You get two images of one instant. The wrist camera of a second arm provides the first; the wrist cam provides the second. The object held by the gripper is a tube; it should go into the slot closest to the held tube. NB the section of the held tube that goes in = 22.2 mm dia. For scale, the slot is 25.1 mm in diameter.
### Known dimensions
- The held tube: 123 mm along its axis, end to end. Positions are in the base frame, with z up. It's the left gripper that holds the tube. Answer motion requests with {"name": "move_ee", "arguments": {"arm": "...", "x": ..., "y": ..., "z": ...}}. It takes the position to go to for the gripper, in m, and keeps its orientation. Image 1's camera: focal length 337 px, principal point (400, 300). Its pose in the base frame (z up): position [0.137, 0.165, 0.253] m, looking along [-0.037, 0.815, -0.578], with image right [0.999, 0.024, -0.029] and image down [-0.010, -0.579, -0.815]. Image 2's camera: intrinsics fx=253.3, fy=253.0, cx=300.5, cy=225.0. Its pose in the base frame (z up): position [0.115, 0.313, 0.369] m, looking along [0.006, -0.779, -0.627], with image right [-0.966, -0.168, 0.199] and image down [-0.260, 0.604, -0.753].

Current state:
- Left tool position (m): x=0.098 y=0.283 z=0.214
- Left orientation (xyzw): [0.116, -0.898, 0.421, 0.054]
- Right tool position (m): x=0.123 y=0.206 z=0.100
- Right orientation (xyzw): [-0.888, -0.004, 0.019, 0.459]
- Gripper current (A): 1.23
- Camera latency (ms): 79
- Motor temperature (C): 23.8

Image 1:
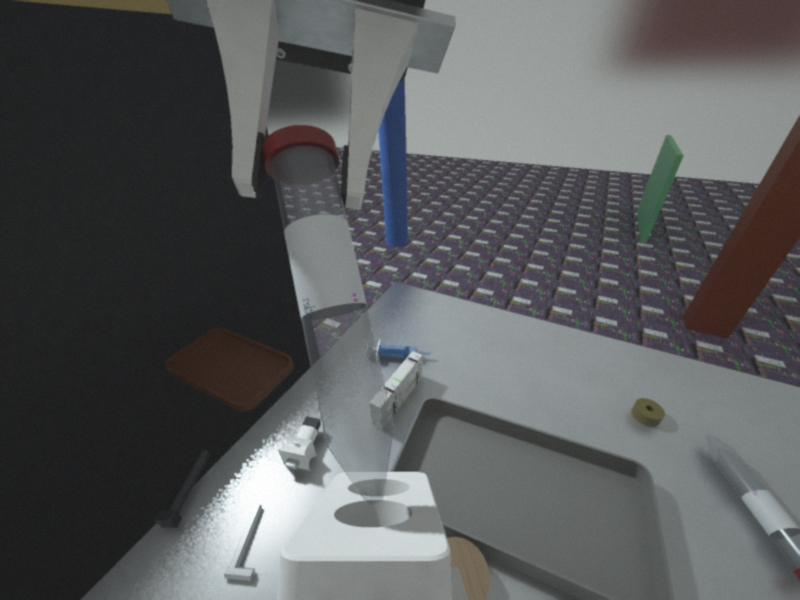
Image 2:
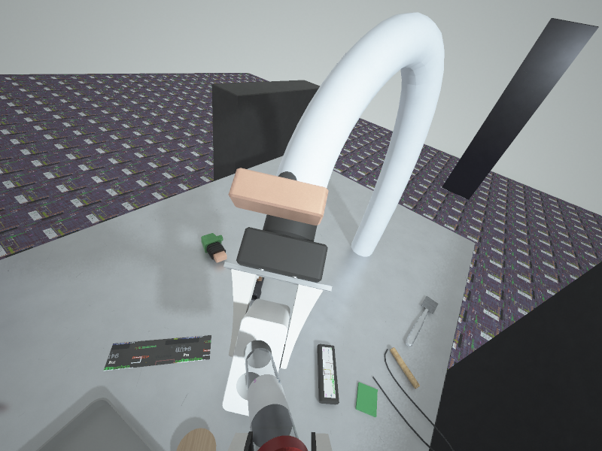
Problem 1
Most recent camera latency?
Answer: 79 ms

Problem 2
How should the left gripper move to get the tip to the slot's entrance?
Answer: {"name": "move_ee", "arguments": {"arm": "left", "x": 0.097, "y": 0.282, "z": 0.208}}
